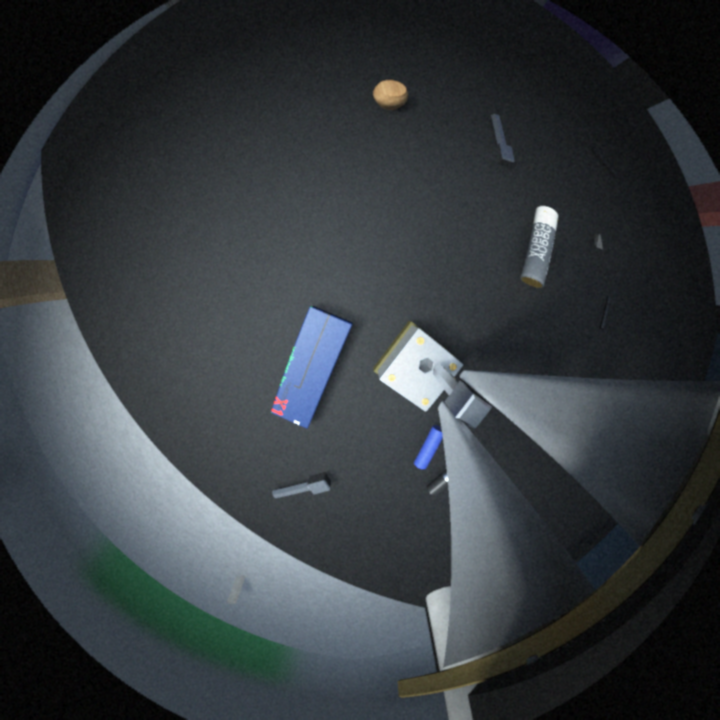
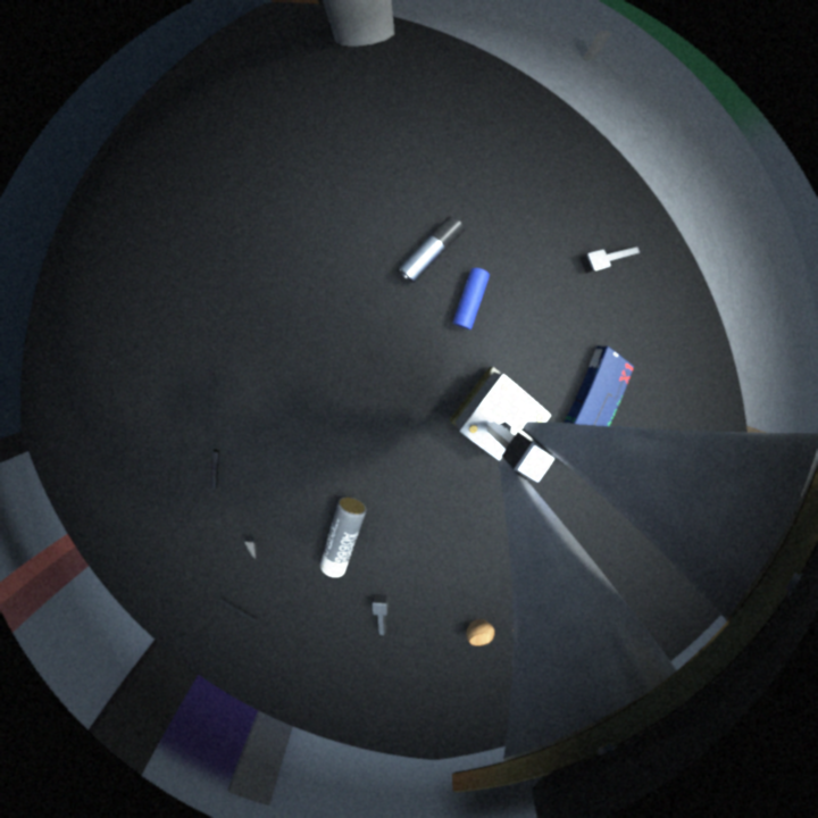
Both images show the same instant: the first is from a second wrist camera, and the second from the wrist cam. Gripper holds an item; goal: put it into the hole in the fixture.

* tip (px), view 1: (438, 370)
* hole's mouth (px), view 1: (426, 365)
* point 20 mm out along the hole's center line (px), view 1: (435, 374)
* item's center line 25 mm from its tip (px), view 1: (451, 384)
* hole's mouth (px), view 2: (503, 430)
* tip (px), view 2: (493, 428)
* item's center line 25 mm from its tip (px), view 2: (507, 440)
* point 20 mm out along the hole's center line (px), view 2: (514, 440)
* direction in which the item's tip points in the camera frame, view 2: [0.00, -0.15, 0.99]
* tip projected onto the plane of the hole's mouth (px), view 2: (491, 426)
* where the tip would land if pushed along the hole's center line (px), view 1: (437, 369)

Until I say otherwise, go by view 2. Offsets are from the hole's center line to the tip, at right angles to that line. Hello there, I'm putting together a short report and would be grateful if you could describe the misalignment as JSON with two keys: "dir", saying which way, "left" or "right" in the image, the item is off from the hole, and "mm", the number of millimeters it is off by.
{"dir": "left", "mm": 7}

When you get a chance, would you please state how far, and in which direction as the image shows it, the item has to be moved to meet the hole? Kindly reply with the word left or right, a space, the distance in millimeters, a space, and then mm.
right 7 mm

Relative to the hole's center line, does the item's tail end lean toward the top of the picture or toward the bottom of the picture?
up

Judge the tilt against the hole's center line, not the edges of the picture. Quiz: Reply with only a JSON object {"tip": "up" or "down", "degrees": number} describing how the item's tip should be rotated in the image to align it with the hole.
{"tip": "up", "degrees": 2}

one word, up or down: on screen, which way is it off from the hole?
up

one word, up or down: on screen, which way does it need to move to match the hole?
down

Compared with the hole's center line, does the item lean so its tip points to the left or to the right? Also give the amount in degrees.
left, 1°

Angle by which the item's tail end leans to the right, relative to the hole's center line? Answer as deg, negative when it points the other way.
1
